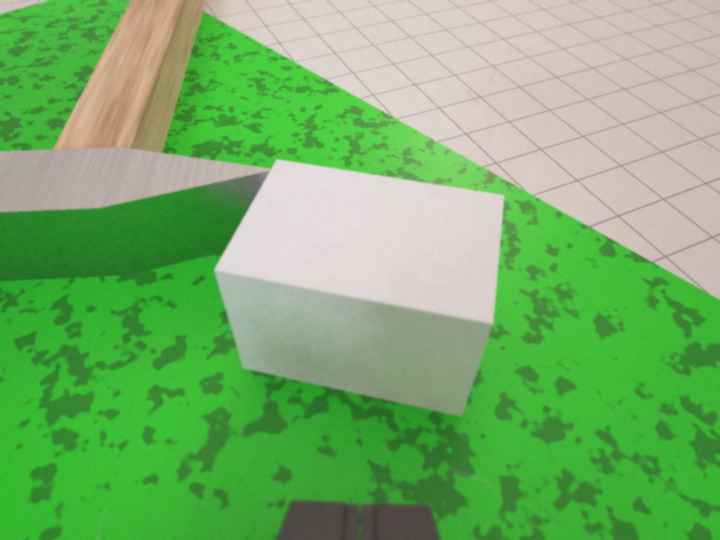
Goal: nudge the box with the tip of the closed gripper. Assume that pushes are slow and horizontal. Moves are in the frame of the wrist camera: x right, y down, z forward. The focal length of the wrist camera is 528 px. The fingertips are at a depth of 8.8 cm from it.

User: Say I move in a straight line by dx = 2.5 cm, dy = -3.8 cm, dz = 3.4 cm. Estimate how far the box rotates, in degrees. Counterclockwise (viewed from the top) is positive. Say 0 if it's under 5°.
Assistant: 22

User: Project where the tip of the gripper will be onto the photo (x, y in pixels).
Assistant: [469, 300]

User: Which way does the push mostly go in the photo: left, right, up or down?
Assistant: up
